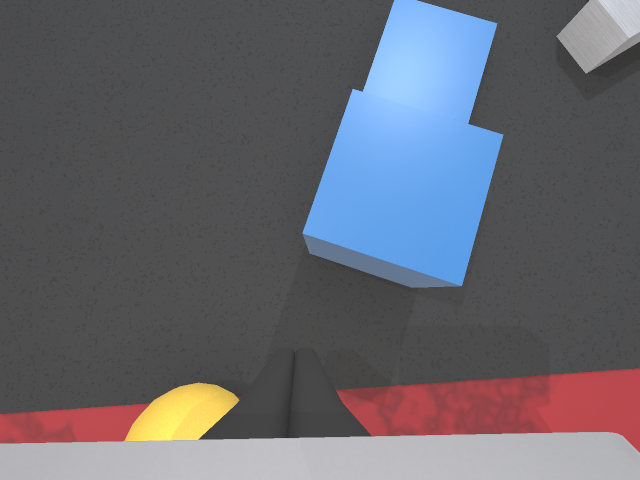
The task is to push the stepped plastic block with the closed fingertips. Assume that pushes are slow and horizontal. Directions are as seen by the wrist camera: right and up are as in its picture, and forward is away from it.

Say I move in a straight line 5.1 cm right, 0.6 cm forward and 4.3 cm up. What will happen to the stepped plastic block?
It slides, and turns counterclockwise by about 15° (seen from above).
